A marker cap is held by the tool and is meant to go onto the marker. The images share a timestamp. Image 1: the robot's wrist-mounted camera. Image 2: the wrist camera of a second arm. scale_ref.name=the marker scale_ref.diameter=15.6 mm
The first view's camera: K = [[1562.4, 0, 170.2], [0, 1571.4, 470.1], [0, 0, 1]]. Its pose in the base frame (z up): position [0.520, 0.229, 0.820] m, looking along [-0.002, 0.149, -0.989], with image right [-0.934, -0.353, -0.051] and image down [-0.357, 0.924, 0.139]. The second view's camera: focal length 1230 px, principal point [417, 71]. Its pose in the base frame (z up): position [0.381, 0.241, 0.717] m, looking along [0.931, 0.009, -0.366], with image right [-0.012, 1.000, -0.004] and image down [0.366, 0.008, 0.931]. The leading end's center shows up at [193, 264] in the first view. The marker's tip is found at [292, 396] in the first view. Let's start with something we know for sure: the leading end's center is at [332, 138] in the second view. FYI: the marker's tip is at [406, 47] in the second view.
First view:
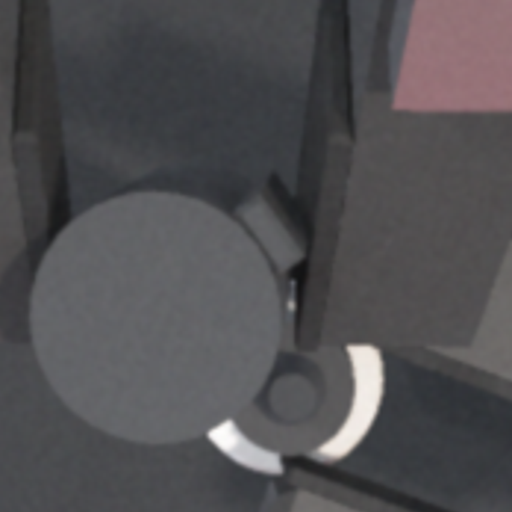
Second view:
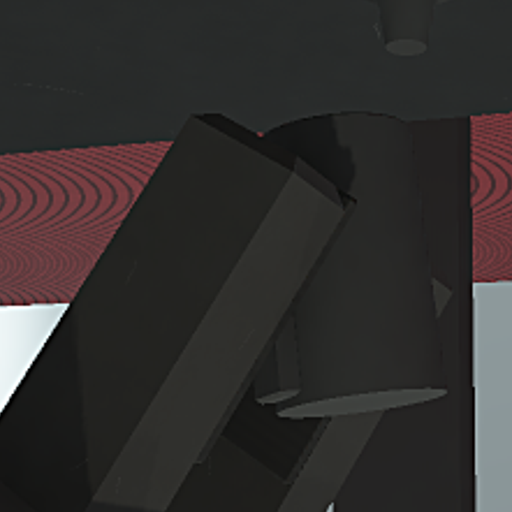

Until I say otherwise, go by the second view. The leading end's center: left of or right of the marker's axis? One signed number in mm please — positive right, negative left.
-8.4
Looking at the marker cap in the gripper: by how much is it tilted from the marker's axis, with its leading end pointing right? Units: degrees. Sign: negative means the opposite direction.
-8
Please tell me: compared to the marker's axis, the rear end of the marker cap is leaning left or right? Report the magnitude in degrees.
Right, 8°
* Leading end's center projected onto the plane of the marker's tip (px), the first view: [195, 263]
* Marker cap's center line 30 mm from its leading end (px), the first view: [156, 316]
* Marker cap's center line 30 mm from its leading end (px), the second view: [361, 389]
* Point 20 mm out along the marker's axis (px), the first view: [300, 418]
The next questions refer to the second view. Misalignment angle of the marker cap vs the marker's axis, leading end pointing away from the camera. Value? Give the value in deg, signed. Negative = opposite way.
-1
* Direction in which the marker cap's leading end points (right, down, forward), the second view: [-0.13, -0.93, 0.35]
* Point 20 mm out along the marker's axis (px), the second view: [404, 218]
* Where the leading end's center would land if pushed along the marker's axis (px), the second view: [334, 90]
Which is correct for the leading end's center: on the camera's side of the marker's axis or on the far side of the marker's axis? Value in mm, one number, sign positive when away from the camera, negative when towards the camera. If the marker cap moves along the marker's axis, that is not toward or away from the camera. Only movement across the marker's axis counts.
+14.1
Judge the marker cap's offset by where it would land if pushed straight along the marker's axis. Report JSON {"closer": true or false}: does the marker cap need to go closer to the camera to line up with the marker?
{"closer": true}
